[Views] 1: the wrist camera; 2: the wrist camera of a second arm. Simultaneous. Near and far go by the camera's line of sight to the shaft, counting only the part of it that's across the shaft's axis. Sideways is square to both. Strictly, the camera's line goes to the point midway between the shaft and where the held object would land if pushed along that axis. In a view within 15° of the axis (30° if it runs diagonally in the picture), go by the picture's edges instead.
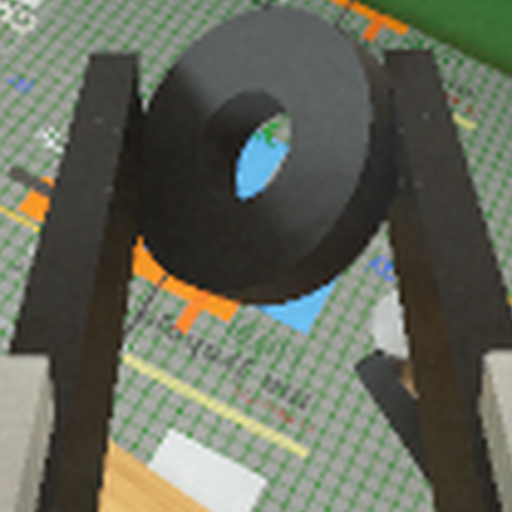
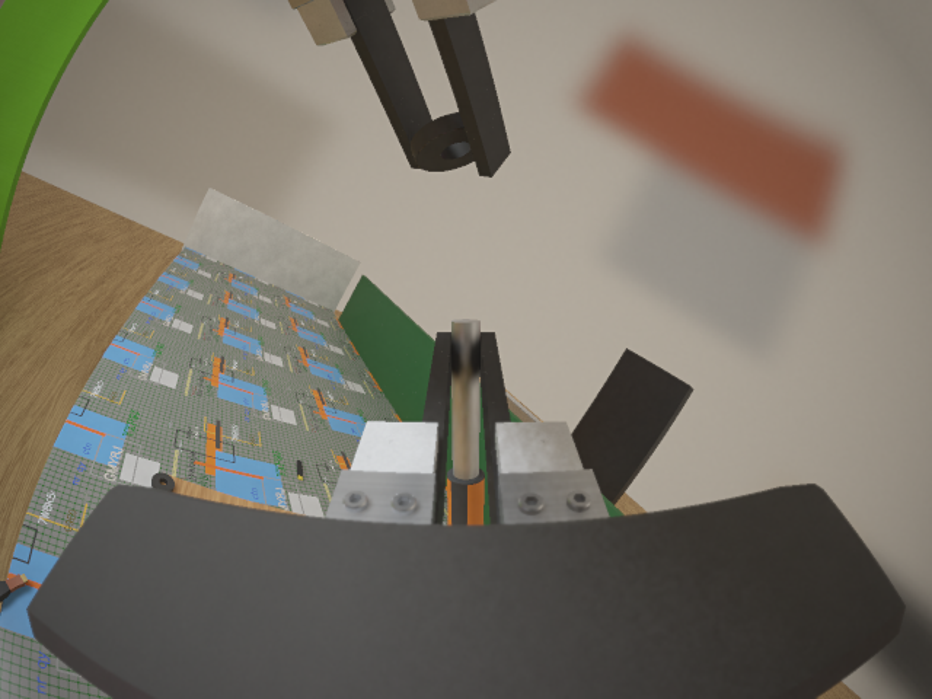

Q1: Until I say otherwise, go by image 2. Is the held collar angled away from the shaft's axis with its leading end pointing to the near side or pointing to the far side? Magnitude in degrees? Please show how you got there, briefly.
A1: Leading end at (456, 151)
10 mm back along its center line: (447, 129)
If it were straight, that would be at (456, 126)
The difference has a component of 1.8 px to the far side
At about 0.96 px/mm, that's 1.8 / 0.96 = 1.9 mm
Its tail end leans asin(1.9 / 10) = 11° that way, so its leading end points to the near side
Answer: near side, 11°
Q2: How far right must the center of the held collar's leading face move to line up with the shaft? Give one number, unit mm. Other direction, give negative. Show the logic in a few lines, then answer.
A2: Leading end at (456, 151), shaft at (465, 321)
Gap along the axis ≈ 61.1 mm
Pushed straight on, it lands at (456, 320)
Its miss has a component of 9.7 px left
Scale that way ≈ 2.85 px/mm
Offset = 9.7 / 2.85 = 3.4 mm
Answer: 3.4
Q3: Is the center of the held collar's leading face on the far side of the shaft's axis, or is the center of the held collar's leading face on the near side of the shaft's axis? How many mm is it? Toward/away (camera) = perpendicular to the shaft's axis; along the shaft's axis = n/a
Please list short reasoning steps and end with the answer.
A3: Image 2: leading end at (456, 151), shaft at (465, 321)
Image 1: leading end at (281, 166), shaft at (406, 322)
Let g be the gap along the axis, d the offset away from image 2's camera, and s the offset to the right in image 2
s ≈ -3.4 mm
In image 2 it looks 61.0 mm out along the axis: 0.99 g + 0.13 d = 61.0
In image 1 it looks 20.1 mm out along the axis: 0.29 g + 0.95 d + 0.1 s = 20.1
Solving: g = 61.2 mm, d = 2.8 mm
Answer: far side, 2.8 mm
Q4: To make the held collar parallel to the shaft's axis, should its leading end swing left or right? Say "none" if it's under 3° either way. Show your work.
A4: Leading end at (456, 151)
10 mm back along its center line: (447, 129)
If it were straight, that would be at (456, 126)
The difference has a component of 8.9 px left
At about 2.78 px/mm, that's 8.9 / 2.78 = 3.2 mm
Its tail end leans asin(3.2 / 10) = 19° that way, so its leading end points right
Answer: left
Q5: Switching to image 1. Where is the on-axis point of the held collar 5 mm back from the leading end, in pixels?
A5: (253, 150)
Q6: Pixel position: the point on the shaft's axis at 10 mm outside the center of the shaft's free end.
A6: (396, 303)
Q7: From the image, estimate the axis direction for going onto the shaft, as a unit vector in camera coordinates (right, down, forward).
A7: [0.24, 0.39, 0.89]
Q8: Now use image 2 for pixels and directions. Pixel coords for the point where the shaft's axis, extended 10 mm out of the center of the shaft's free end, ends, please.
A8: (465, 292)
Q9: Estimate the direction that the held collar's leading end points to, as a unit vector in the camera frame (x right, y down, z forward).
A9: [0.32, 0.95, 0.02]
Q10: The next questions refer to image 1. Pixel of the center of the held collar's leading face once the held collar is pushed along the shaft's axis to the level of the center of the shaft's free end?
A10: (376, 321)
